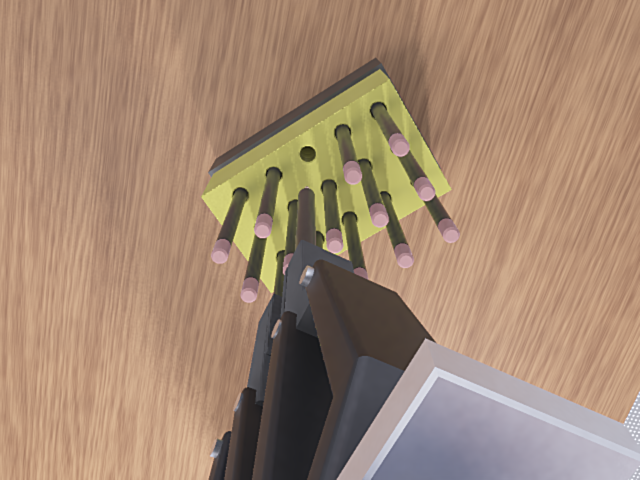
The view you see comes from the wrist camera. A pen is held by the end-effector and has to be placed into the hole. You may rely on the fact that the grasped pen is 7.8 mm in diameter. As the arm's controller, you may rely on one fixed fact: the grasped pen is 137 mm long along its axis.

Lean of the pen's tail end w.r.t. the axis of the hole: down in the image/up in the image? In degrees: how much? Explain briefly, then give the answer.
Leading end at [306, 186]
50 mm back along its center line: [306, 221]
If it were straight, that would be at [306, 221]
The difference has a component of 0.1 px up in the image
At about 2.29 px/mm, that's 0.1 / 2.29 = 0.0 mm
Its tail end leans asin(0.0 / 50) = 0° that way
Answer: 0°

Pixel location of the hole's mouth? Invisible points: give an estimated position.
[307, 154]

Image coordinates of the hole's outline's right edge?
[316, 154]

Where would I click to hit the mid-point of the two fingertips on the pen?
[304, 293]

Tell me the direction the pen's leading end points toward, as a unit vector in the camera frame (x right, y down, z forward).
[-0.02, -0.37, 0.93]

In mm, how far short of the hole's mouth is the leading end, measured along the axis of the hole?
Can't tell exactly from nearly end-on: roughly 55 to 93 mm. A look from the side would help.

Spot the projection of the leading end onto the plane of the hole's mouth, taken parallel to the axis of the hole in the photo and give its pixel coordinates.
[307, 152]
